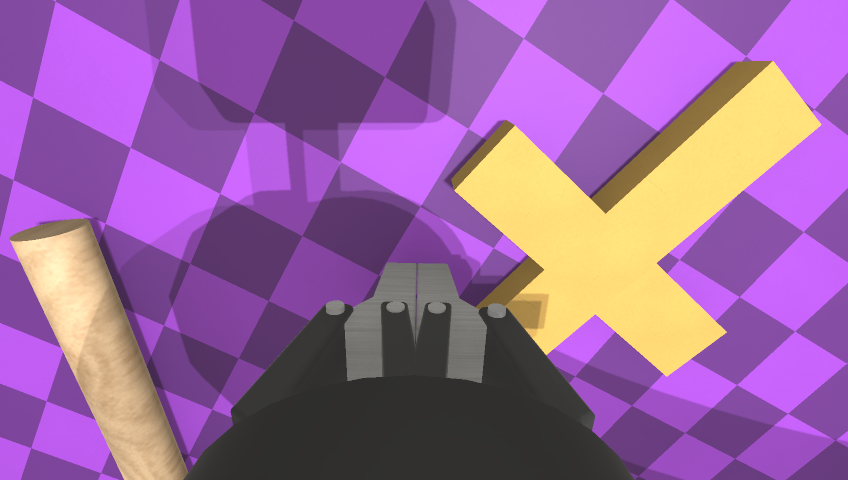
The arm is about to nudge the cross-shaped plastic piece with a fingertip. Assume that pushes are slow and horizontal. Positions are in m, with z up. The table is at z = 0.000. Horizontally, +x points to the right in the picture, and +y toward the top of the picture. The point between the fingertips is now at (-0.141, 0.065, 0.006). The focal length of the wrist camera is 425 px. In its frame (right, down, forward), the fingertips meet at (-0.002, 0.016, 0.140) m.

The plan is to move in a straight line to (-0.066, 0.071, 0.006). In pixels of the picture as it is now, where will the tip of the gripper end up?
(647, 269)

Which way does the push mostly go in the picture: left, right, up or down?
right

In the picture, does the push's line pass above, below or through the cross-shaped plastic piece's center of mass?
Below it

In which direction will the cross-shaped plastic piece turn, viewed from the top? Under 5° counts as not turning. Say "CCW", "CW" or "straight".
CCW

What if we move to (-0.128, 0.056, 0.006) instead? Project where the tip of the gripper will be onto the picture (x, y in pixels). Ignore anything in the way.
(457, 309)
